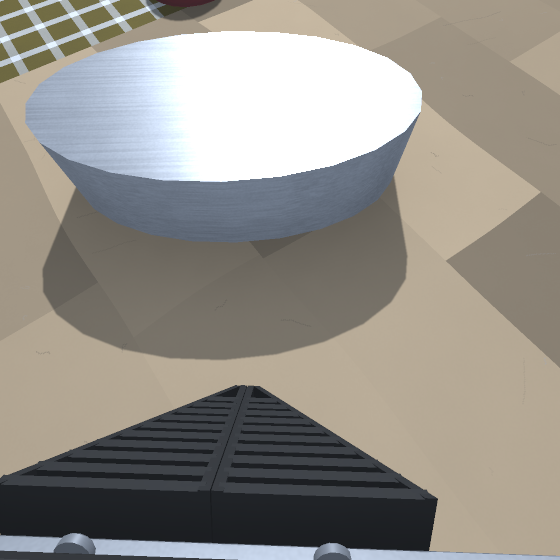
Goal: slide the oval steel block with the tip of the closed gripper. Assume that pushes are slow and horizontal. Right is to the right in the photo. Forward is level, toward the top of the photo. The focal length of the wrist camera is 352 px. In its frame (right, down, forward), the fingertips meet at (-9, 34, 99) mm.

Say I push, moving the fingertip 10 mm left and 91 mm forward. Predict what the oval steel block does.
It slides along with almost no turn.

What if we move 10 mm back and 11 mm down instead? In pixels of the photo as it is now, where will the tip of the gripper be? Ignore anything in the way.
(251, 441)

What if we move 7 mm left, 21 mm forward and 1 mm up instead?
(228, 329)

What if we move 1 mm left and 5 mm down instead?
(246, 404)

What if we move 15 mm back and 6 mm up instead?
(242, 462)
